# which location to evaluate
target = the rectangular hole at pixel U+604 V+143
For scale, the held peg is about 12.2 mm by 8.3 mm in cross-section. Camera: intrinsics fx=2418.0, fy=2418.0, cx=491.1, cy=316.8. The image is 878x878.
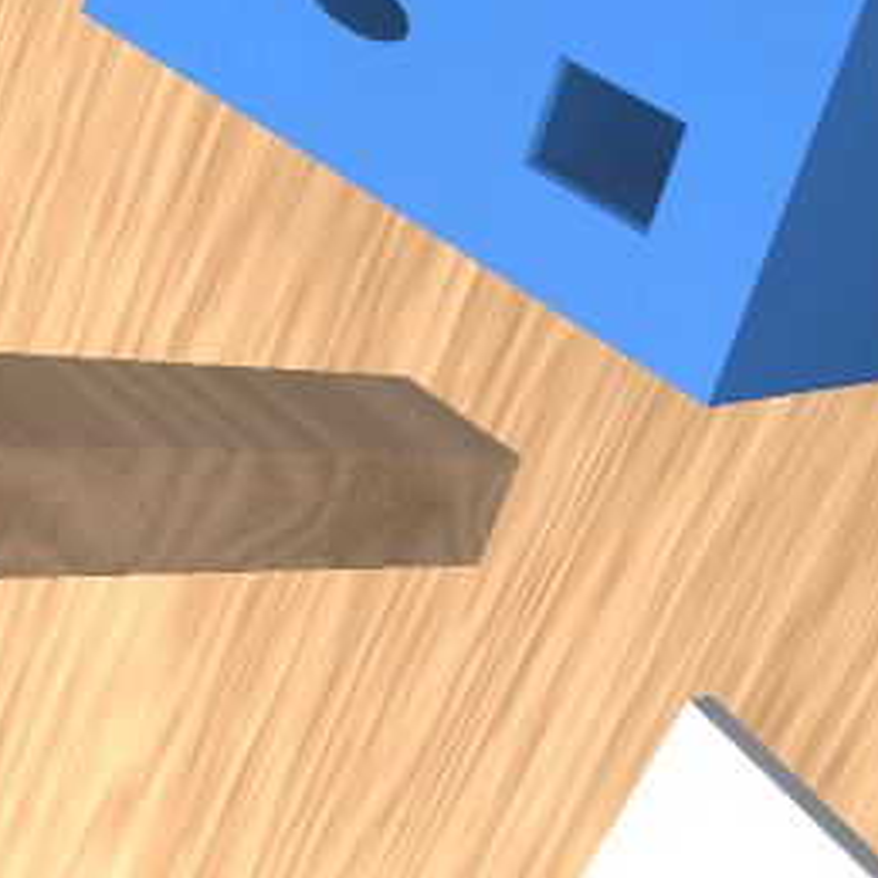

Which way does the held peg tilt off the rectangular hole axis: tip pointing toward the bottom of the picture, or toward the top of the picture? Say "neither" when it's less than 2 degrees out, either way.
Down
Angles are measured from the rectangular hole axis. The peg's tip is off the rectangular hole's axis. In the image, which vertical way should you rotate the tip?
Up
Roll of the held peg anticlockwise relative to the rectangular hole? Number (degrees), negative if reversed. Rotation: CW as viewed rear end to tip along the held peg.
+1
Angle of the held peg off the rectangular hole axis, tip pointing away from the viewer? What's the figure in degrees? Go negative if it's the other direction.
-1
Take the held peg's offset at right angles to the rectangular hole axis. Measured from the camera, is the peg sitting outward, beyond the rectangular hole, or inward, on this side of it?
Inward
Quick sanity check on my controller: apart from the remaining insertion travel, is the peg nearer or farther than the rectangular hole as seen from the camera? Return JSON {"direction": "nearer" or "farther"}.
{"direction": "nearer"}
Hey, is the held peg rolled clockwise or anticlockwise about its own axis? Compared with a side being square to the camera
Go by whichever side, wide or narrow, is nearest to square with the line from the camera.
Clockwise
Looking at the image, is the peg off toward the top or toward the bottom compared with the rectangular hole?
It's off toward the bottom of the image.
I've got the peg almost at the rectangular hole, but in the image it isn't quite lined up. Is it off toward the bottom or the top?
bottom
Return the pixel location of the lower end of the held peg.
(441, 469)
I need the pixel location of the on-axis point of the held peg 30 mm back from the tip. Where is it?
(95, 463)
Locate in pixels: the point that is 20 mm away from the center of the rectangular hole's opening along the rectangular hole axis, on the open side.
(434, 143)
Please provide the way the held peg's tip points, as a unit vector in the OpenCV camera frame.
[0.67, 0.06, 0.74]
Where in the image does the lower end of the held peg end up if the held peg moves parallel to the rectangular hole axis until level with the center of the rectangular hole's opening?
(671, 432)
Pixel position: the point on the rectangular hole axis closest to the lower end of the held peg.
(370, 144)
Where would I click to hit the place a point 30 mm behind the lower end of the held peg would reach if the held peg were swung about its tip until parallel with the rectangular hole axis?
(106, 523)
